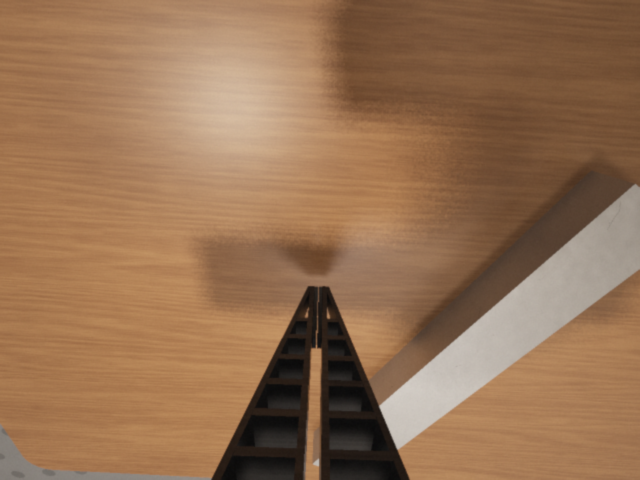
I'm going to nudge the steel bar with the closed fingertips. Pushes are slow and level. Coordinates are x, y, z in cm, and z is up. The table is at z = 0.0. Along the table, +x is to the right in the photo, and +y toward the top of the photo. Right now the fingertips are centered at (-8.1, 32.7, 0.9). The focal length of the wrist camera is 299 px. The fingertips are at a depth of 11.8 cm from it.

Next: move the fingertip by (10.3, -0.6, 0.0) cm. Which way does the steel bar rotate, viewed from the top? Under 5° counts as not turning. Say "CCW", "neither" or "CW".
CW
